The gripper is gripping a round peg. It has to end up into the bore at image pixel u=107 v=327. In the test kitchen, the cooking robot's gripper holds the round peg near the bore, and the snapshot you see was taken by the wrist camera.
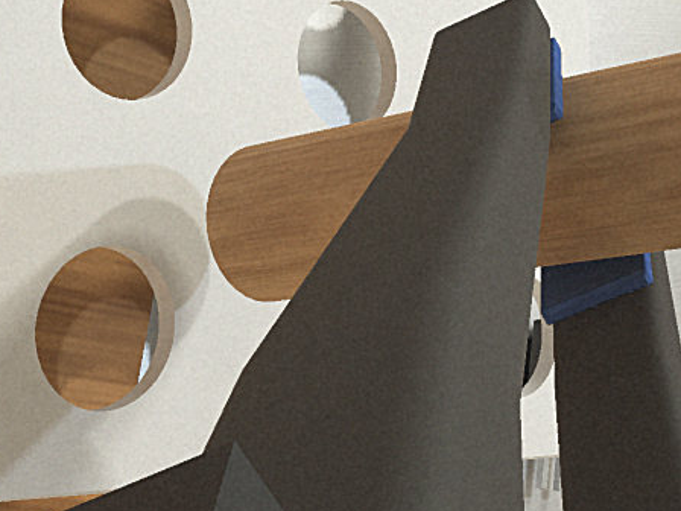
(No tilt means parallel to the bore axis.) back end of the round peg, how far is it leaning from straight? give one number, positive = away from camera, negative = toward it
+6°
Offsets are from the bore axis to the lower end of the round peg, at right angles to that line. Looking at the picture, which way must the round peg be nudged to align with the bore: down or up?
Down
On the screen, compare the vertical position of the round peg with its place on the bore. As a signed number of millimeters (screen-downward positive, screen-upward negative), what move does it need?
+11.6 mm
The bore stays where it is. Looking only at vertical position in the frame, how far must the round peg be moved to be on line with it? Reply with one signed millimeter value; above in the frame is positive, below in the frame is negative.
-11.6 mm
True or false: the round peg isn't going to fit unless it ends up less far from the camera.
True
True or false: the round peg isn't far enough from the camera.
False
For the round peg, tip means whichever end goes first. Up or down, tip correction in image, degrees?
Up 4°
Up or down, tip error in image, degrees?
Down 4°
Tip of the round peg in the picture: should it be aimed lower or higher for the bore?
higher
